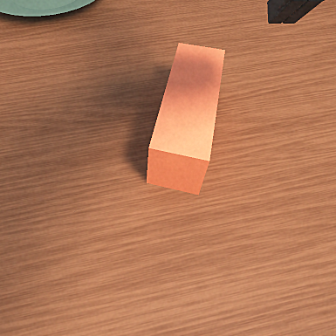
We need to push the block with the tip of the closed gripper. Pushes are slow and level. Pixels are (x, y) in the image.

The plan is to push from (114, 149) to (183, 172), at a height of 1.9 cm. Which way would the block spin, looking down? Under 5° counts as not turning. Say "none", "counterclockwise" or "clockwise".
counterclockwise

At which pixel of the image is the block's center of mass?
(187, 112)
